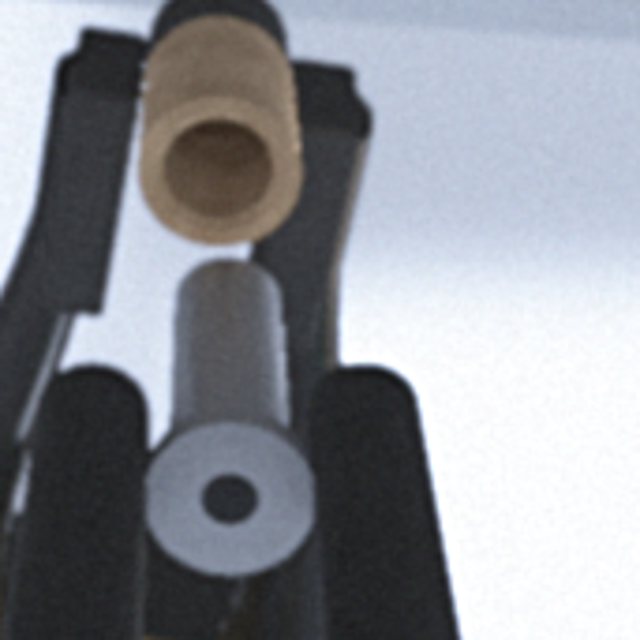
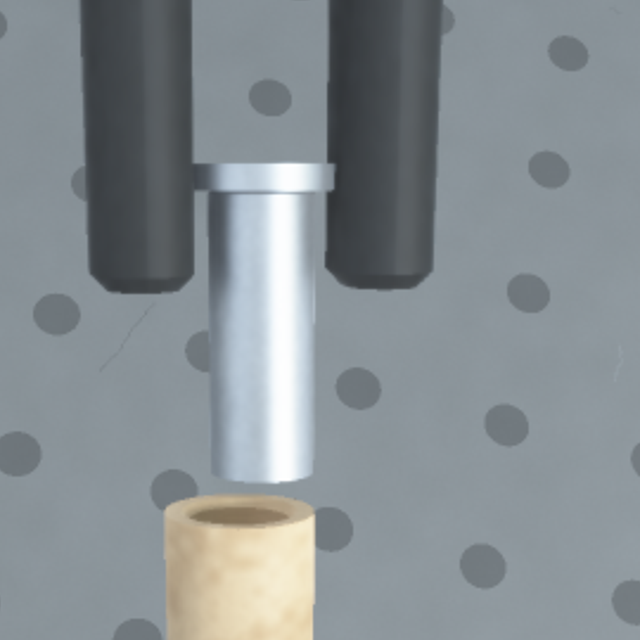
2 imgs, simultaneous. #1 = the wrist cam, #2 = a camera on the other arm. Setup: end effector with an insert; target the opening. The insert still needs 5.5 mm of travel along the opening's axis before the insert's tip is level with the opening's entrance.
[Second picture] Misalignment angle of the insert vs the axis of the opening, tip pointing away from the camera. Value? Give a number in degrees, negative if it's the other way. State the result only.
-1
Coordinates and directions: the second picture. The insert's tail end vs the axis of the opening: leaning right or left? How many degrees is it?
0°
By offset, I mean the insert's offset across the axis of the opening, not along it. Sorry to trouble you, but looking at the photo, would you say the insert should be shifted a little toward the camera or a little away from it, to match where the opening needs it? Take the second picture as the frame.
away
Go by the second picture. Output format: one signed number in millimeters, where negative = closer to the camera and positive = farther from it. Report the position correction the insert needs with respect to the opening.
8.7
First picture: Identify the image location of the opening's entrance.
(218, 172)
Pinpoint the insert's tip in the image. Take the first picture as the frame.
(226, 304)
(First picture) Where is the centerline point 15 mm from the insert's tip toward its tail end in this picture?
(228, 412)
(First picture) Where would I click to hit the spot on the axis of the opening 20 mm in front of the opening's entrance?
(219, 303)
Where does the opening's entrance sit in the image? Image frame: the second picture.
(239, 510)
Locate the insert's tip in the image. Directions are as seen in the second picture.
(262, 471)
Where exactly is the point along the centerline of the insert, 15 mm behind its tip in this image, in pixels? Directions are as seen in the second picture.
(261, 291)
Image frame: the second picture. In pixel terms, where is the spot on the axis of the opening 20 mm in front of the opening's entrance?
(238, 288)
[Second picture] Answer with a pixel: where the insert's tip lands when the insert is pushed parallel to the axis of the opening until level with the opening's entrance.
(261, 534)
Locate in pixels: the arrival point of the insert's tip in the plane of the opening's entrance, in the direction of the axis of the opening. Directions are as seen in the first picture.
(226, 269)
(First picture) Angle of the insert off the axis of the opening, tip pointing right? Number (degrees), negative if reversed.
0
